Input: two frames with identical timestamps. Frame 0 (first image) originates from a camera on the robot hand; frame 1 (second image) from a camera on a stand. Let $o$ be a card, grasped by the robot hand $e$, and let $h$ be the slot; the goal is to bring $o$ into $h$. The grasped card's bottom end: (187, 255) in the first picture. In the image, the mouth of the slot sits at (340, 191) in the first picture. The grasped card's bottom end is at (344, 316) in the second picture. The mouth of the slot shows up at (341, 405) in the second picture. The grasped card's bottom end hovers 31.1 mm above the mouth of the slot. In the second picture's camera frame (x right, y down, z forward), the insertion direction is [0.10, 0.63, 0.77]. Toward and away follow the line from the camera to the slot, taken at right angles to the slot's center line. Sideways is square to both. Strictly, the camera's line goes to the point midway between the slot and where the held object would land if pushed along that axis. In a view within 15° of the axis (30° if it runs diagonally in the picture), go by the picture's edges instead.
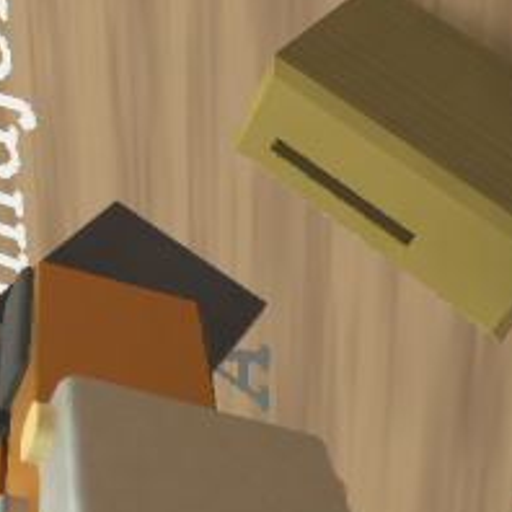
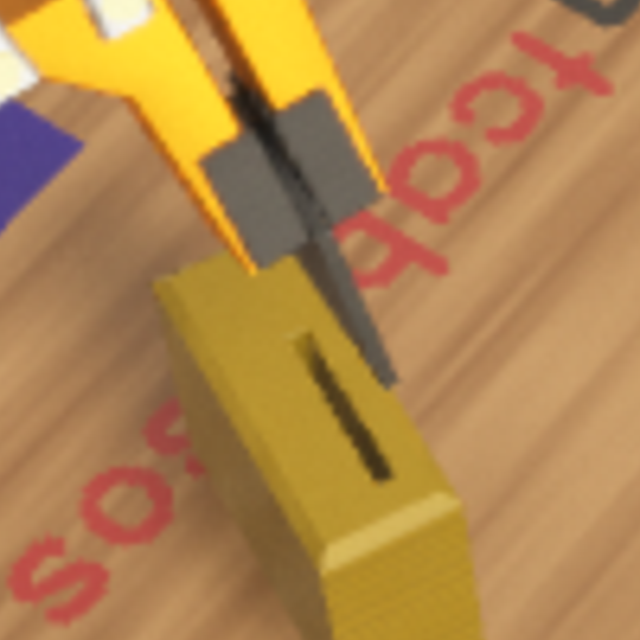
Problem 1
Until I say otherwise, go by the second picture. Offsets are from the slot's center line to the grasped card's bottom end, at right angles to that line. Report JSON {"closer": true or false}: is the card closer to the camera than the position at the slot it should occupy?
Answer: {"closer": true}
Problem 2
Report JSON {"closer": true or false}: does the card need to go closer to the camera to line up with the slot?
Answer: {"closer": false}
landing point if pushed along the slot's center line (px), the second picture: (370, 457)
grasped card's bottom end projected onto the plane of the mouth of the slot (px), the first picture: (294, 157)
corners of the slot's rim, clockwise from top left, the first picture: (276, 138), (415, 236), (407, 248), (270, 150)
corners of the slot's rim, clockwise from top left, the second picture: (288, 338), (307, 329), (395, 475), (376, 484)
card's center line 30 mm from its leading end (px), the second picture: (280, 173)
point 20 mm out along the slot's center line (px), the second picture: (324, 315)
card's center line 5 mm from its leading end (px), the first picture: (171, 271)
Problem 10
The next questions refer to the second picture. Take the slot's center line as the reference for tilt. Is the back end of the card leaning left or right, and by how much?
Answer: Left, 8°
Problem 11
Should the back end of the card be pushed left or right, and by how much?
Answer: Right, 8°
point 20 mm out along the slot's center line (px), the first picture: (278, 256)
